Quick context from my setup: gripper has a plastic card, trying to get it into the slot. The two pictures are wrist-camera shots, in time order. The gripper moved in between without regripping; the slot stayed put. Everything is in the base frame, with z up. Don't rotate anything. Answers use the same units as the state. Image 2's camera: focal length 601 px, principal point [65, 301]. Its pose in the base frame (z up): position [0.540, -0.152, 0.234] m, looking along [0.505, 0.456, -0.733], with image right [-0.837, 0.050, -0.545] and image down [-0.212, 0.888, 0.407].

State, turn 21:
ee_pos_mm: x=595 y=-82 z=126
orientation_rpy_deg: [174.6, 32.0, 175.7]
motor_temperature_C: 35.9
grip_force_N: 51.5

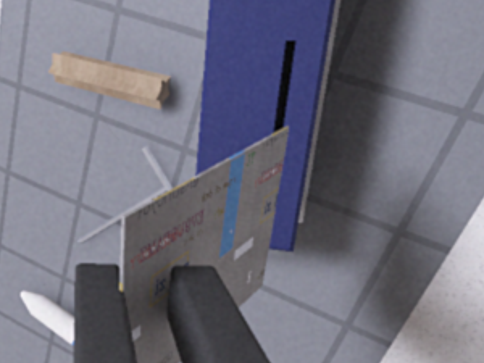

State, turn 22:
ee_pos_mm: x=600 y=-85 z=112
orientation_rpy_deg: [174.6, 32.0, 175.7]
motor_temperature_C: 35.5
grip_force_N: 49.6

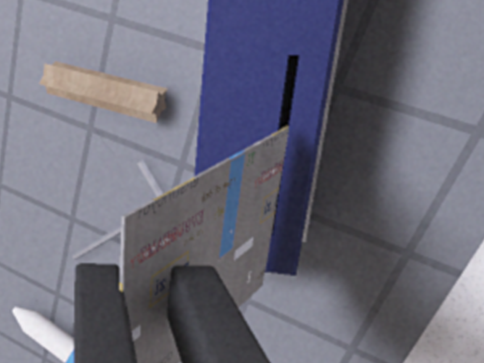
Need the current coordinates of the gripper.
x=600 y=-85 z=112
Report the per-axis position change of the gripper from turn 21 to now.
x=5 y=-3 z=-14
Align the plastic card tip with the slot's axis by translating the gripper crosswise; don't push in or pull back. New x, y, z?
x=600 y=-103 z=112
